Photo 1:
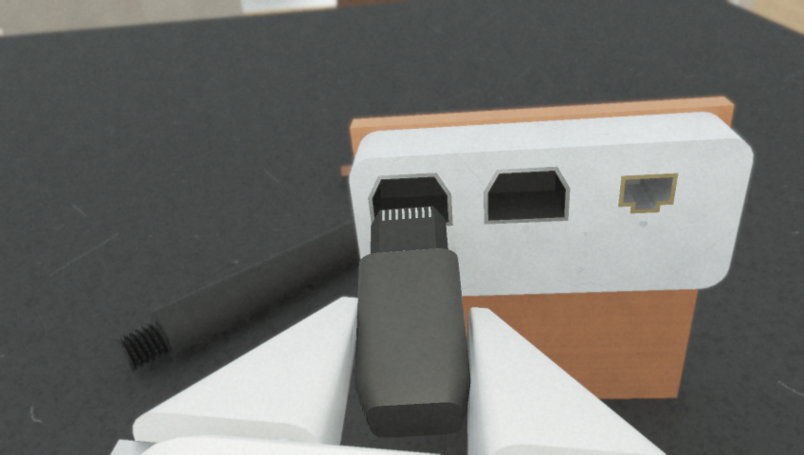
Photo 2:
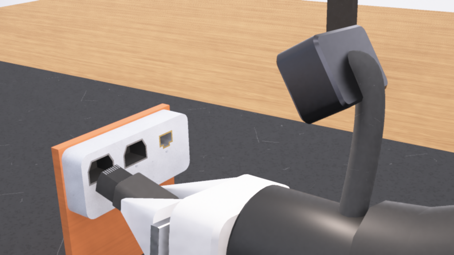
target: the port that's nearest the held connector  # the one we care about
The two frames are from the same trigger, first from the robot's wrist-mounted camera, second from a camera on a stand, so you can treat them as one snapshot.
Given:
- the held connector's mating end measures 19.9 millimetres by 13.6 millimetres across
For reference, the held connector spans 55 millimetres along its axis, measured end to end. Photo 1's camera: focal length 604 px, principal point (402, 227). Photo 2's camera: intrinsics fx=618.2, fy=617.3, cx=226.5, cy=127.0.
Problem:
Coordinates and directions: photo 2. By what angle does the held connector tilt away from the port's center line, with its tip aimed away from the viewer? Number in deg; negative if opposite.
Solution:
-13

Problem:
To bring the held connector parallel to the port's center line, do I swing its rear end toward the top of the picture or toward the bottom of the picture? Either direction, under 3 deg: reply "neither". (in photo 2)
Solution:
Up

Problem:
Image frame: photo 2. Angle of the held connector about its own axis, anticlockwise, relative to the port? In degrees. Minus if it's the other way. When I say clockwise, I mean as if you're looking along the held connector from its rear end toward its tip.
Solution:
0

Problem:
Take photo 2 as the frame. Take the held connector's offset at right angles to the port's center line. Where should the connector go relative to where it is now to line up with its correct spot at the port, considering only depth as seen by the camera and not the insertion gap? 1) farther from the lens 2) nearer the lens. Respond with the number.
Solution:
2

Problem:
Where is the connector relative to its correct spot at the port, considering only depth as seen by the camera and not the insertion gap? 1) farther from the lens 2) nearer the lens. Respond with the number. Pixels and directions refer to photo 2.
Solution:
1
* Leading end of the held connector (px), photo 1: (408, 225)
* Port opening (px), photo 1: (409, 201)
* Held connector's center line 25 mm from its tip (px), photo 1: (411, 302)
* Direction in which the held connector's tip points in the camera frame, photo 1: [-0.02, -0.74, 0.67]
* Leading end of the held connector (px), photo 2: (107, 176)
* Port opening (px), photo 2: (101, 168)
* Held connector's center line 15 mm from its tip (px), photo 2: (124, 187)
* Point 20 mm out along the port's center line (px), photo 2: (122, 175)
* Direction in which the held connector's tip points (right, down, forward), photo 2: [-0.80, -0.45, 0.39]
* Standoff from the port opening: 5.7 mm
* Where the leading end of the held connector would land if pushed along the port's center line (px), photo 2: (101, 174)
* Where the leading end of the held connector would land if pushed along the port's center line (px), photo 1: (409, 214)
